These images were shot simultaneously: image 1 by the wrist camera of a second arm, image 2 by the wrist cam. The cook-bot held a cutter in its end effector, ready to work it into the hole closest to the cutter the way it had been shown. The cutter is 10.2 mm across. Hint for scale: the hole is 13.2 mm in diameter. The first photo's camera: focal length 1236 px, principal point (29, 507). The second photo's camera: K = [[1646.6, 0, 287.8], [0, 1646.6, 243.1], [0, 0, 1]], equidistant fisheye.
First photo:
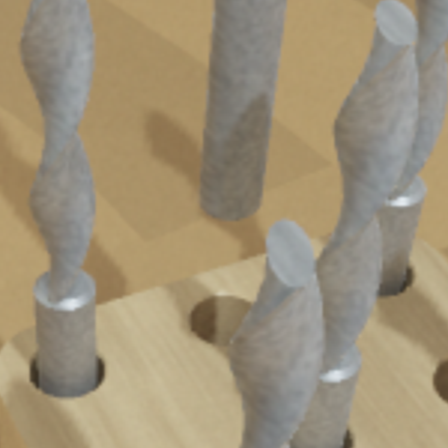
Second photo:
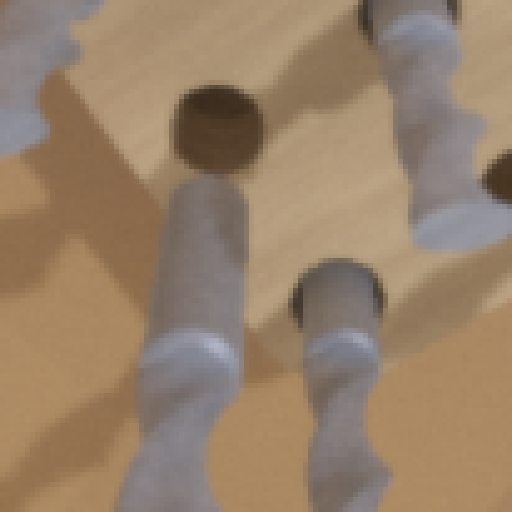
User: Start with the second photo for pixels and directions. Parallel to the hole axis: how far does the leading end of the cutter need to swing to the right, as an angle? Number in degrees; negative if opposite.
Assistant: +0.2
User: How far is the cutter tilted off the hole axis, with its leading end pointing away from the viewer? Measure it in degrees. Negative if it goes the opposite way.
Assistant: +0.1
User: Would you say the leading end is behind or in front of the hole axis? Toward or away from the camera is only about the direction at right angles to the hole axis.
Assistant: Behind
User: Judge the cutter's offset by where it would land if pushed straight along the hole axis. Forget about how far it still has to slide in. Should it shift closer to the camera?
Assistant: Yes
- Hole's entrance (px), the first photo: (226, 318)
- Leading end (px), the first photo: (229, 205)
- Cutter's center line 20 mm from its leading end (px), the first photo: (240, 98)
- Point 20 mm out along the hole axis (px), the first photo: (235, 230)
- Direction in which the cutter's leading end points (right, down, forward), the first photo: [0.05, 0.61, 0.79]
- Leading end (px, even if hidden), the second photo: (208, 210)
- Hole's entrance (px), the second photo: (216, 131)
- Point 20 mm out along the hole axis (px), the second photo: (210, 184)
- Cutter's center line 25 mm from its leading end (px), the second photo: (198, 297)
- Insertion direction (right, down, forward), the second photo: [0.00, -0.39, 0.92]
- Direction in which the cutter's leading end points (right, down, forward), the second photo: [0.00, -0.39, 0.92]
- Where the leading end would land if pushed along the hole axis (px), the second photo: (216, 141)
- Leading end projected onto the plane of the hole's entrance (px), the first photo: (218, 317)
